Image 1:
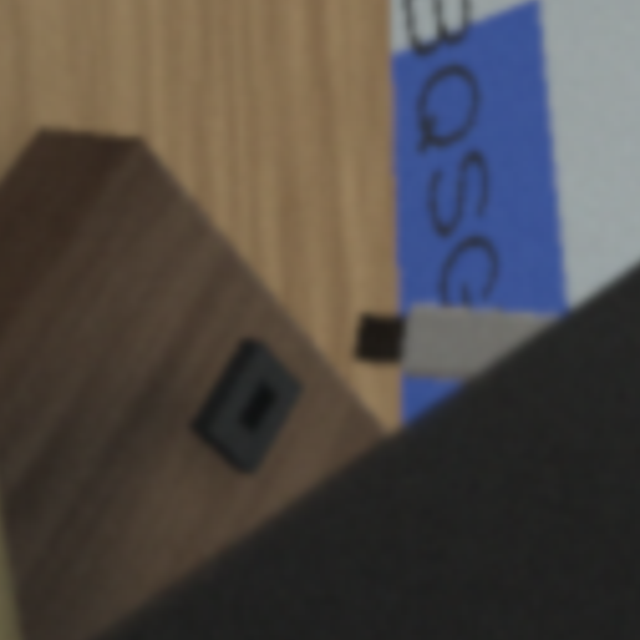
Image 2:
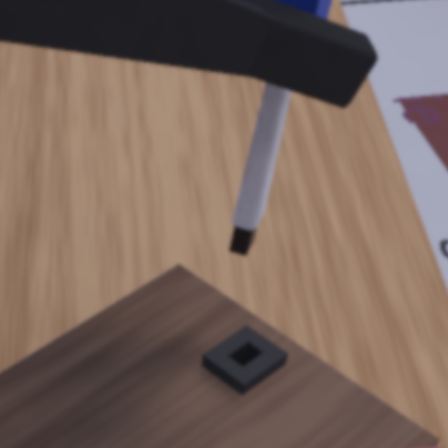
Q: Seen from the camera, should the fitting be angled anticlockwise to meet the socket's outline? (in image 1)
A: No
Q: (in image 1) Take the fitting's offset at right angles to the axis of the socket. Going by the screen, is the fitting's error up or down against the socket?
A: The error is up on the screen.
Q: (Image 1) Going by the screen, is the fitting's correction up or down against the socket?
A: The correction is down on the screen.
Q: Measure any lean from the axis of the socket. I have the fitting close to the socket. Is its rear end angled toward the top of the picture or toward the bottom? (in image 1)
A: Top
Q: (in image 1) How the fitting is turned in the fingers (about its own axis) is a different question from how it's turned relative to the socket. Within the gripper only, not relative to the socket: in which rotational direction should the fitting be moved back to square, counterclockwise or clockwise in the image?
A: Counterclockwise
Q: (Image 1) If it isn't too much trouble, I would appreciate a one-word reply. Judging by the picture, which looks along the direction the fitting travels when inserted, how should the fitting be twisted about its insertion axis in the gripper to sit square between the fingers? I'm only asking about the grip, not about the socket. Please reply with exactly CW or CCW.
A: CCW
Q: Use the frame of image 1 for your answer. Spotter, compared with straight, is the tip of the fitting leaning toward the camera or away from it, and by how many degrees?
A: Toward the camera, 3°
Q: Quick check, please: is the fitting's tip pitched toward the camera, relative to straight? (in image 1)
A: Yes
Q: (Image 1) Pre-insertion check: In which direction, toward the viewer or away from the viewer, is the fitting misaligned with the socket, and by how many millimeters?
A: Toward the viewer, 4.5 mm
